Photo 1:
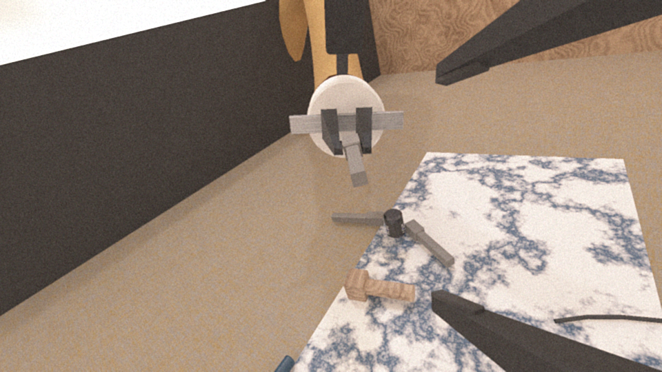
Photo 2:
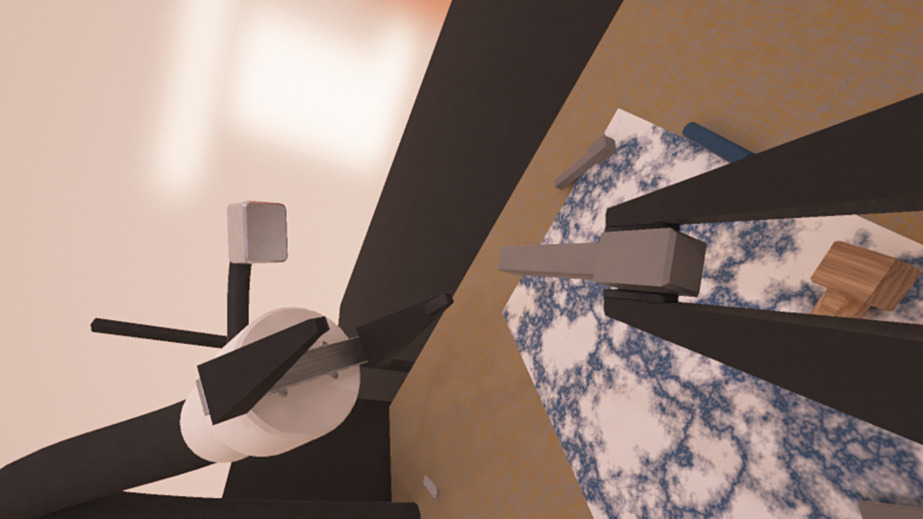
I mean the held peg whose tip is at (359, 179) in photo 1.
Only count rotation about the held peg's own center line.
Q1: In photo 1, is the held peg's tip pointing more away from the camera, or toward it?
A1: toward
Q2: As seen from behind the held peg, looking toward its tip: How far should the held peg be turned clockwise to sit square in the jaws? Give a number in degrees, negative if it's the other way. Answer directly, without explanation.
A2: -12
